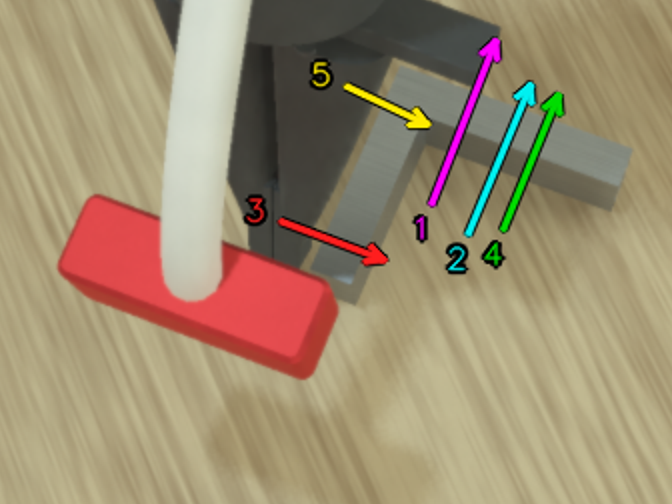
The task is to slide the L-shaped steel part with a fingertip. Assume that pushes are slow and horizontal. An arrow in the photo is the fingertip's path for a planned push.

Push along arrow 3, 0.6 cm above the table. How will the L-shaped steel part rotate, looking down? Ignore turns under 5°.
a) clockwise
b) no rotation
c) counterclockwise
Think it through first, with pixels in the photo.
The push goes from (281, 221) to (383, 259).
In the photo, it goes mostly right.
The center of mass is at (448, 167). Projected to the push's height, it's at (448, 173).
The push's line passes below the center of mass.
Pushing right, below the center of mass, turns it counterclockwise.
Answer: c
